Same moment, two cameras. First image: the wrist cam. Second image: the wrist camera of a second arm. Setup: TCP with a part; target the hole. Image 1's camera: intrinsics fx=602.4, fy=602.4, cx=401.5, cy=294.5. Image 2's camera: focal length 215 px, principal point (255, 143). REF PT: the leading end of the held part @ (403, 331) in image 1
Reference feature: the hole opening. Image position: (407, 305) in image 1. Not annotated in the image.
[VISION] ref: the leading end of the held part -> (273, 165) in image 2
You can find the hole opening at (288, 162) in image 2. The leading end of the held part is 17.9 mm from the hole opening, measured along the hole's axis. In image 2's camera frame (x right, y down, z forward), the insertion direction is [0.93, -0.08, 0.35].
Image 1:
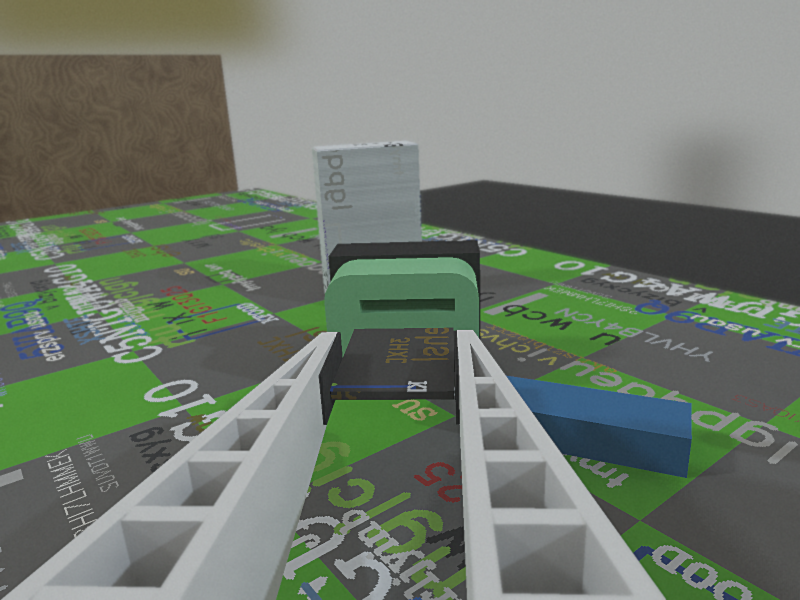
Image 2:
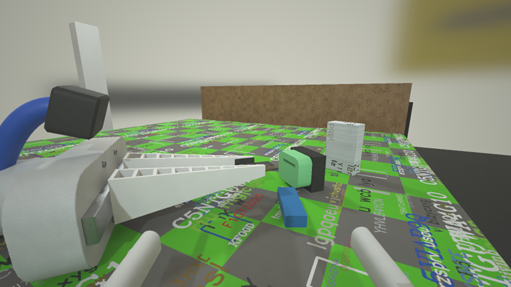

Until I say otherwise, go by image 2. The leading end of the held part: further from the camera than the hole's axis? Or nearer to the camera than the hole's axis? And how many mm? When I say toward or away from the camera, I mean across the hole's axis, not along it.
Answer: 0.2 mm nearer
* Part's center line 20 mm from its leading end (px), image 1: (396, 368)
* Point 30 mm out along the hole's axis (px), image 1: (398, 351)
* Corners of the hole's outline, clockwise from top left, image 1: (359, 300), (454, 298), (455, 311), (360, 313)
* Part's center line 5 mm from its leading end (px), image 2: (268, 165)
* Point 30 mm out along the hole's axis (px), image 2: (262, 166)
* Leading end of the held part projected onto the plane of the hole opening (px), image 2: (288, 163)
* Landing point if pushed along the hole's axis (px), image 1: (408, 306)
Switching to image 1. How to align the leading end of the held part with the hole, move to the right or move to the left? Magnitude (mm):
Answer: 0.3 mm left
